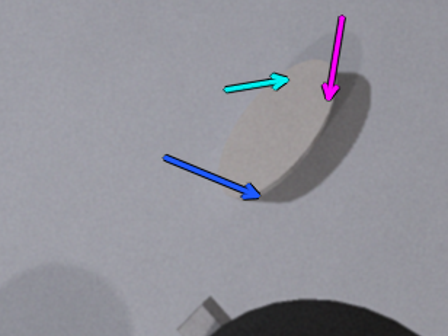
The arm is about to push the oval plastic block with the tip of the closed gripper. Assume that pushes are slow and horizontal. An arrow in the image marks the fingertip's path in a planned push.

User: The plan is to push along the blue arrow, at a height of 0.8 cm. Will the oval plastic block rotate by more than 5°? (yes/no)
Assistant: yes
